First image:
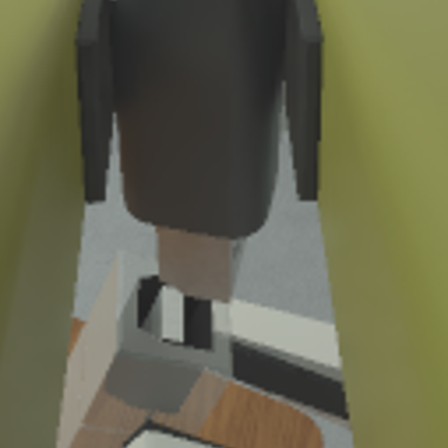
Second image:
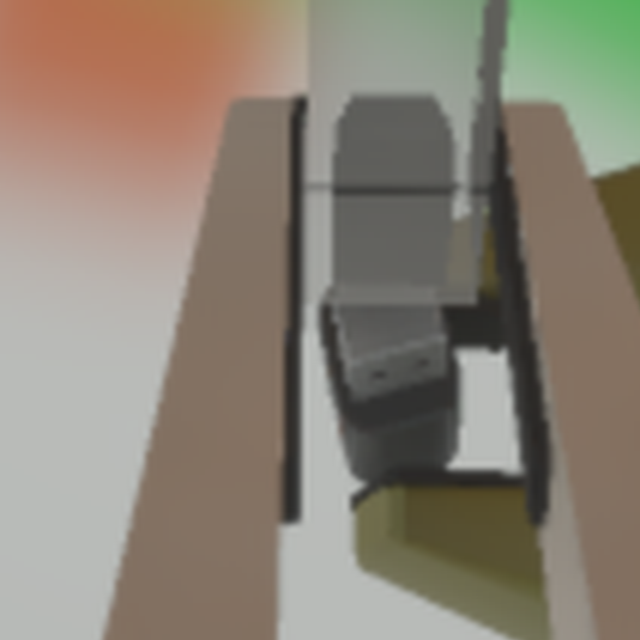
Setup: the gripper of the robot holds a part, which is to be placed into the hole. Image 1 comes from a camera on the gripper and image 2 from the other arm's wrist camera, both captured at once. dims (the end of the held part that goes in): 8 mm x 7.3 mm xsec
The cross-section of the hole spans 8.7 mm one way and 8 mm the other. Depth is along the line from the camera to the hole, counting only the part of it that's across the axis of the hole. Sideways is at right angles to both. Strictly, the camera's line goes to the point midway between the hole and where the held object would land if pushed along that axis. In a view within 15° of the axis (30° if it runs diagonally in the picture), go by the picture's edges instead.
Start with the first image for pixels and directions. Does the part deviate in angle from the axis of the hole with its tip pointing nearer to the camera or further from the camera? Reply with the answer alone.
further

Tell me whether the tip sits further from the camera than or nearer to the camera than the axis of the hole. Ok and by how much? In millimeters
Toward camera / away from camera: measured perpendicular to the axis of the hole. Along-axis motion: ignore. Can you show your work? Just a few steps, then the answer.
The first image: tip at (202, 264), hole at (175, 308)
The second image: tip at (385, 305), hole at (387, 240)
Let g be the gap along the axis, d the offset away from the first image's camera, and s the offset to the right in the first image
s ≈ 0.2 mm
In the first image it looks 5.0 mm out along the axis: 0.64 g + 0.77 d = 5.0
In the second image it looks 0.2 mm across the axis (right is positive): -0.89 d + 0.46 s = 0.2
Solving: g = 8.0 mm, d = -0.1 mm
Answer: nearer, 0.1 mm

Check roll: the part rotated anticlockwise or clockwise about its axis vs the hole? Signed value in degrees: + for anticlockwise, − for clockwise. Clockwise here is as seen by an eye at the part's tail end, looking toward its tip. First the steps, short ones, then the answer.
Across its tip, its midline runs from (166, 257) to (238, 271)
Matched to the hole, that would run from (164, 264) to (239, 263)
So it's rolled about 14° clockwise
Answer: -14

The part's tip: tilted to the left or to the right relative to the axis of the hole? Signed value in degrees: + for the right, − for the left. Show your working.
Tip at (202, 264)
30 mm back along its center line: (199, 49)
If it were straight, that would be at (319, 45)
The difference has a component of 102.8 px to the left
At about 12.3 px/mm, that's 102.8 / 12.3 = 8.4 mm
Its tail end leans asin(8.4 / 30) = 16° that way, so its tip points to the right
Answer: 16
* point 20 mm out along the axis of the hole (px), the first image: (243, 182)
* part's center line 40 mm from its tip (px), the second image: (394, 423)
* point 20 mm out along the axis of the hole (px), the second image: (377, 392)
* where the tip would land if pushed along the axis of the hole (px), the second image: (389, 242)
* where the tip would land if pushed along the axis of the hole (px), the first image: (177, 310)

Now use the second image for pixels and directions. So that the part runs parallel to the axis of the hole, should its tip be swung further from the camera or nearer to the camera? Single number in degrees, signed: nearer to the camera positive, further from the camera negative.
-20

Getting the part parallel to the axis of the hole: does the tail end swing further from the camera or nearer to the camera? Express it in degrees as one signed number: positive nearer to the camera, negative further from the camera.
20
